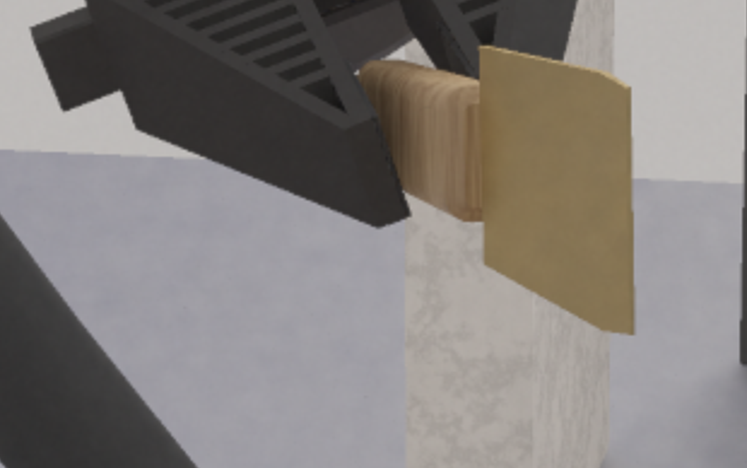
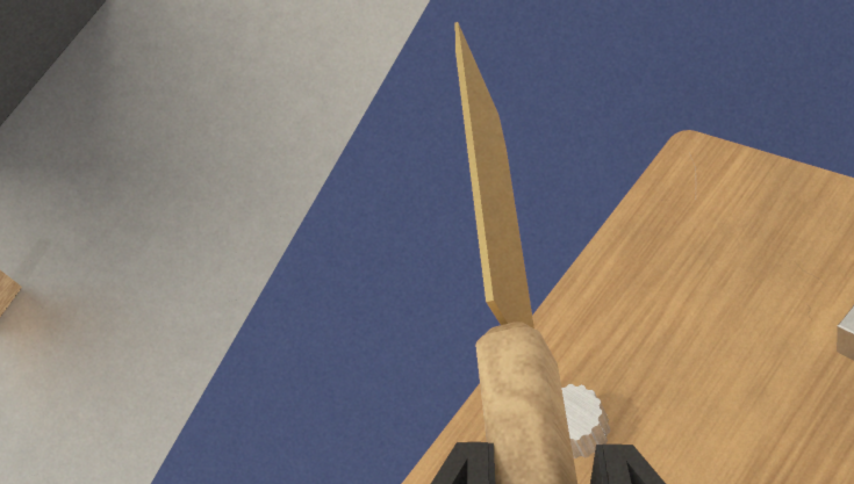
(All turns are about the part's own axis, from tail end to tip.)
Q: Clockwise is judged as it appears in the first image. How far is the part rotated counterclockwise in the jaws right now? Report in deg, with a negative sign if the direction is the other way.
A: -19.3
